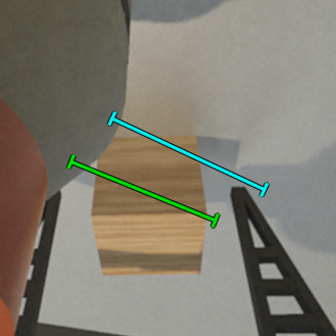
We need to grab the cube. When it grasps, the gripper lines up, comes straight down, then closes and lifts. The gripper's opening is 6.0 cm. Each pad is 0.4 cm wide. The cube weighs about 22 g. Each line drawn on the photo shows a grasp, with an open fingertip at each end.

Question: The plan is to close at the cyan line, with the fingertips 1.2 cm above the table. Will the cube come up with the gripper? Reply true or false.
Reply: false
